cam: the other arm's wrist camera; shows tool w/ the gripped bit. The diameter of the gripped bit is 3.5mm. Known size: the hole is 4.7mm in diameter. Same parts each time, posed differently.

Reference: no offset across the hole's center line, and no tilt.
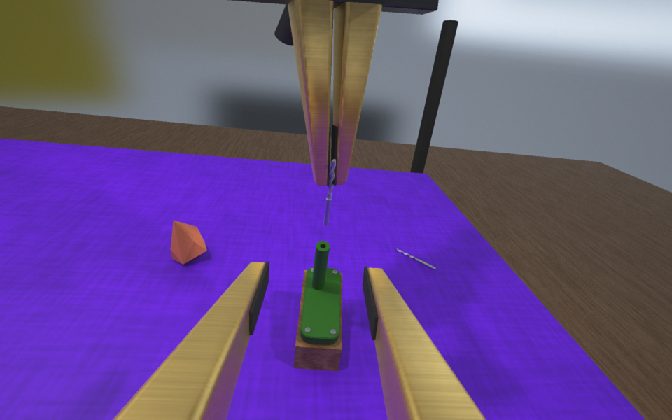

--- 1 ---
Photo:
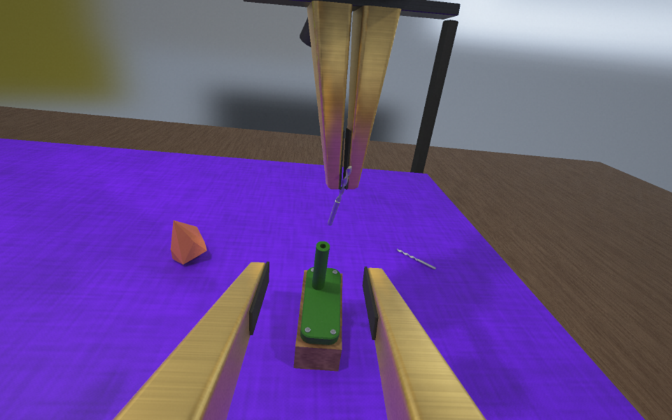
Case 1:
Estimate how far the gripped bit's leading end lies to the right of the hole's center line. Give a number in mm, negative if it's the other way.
2.8
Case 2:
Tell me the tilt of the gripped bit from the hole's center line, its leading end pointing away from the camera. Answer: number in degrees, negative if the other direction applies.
6
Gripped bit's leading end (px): [329, 224]
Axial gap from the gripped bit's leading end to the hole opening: 22.8 mm

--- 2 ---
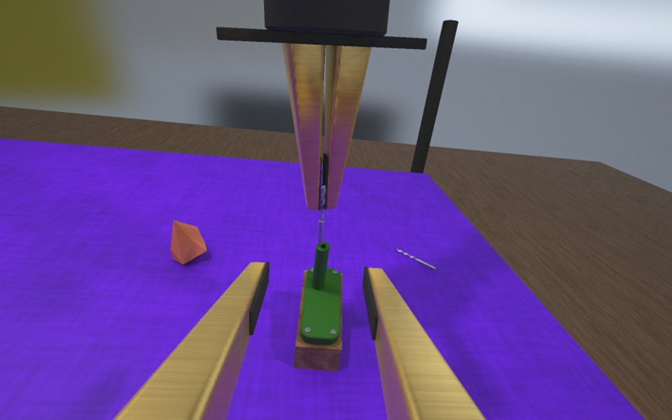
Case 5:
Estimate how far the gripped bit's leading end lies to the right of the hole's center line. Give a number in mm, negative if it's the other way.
-2.4
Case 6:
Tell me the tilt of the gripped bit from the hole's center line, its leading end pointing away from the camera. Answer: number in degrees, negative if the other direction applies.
1
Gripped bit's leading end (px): [320, 244]
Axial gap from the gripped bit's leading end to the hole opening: 1.7 mm

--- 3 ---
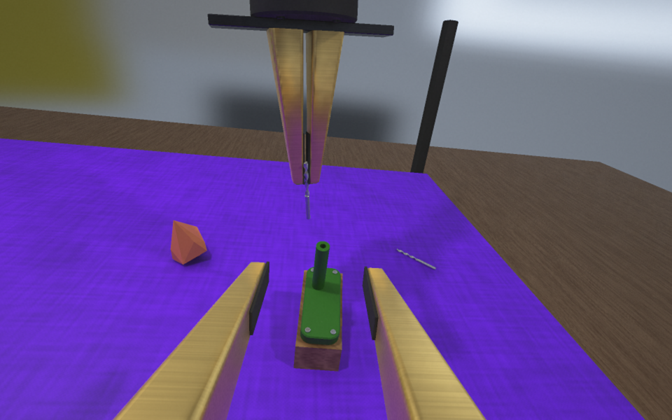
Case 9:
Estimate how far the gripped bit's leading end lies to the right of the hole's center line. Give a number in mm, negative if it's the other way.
-13.8
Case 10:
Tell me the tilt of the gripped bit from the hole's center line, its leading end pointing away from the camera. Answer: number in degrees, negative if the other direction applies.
1
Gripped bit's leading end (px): [308, 218]
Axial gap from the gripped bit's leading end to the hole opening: 0.5 mm

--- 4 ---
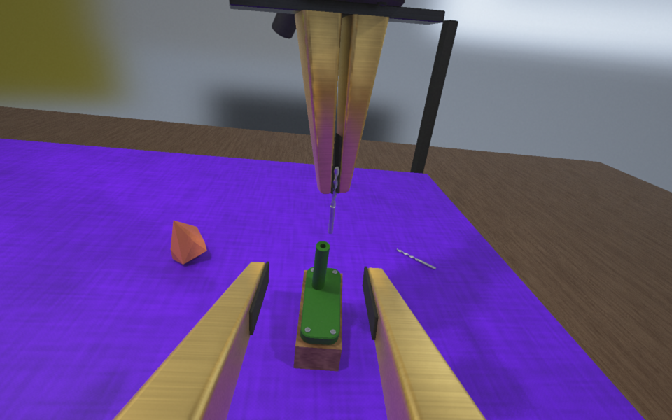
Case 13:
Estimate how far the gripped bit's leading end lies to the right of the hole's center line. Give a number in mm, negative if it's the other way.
4.1
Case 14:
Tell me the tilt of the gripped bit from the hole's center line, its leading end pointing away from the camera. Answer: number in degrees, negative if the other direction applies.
-2
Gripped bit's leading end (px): [330, 232]
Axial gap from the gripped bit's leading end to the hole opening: 17.8 mm

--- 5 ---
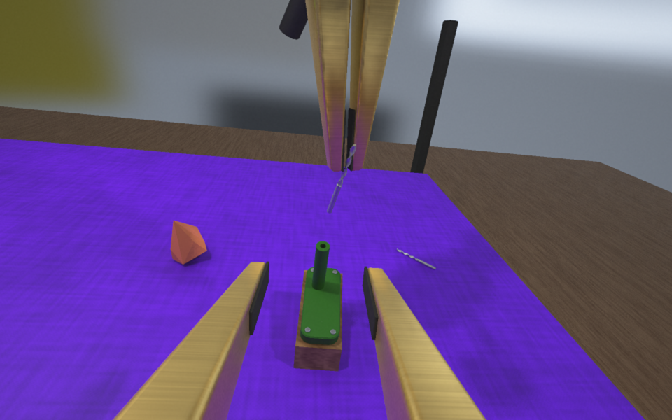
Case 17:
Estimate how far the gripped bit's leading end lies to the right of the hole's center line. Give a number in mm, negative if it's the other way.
1.2
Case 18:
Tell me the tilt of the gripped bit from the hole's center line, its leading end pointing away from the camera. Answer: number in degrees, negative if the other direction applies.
-2
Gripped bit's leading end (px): [329, 211]
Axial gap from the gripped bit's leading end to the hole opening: 34.8 mm
